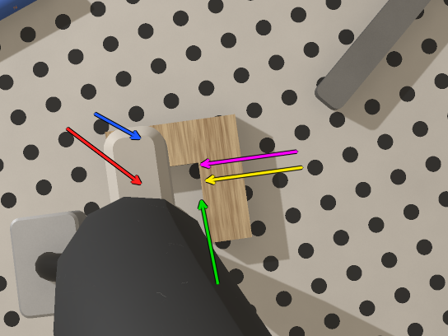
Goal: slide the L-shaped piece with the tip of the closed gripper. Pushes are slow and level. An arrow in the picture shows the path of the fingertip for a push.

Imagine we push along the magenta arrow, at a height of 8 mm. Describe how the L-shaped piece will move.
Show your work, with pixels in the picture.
The push goes from (296, 151) to (202, 164).
In the picture, it goes mostly left.
The center of mass is at (192, 165).
The push's line passes through the center of mass.
Pushing left, through the center of mass, slides it with almost no turn.
Answer: It slides along with almost no turn.
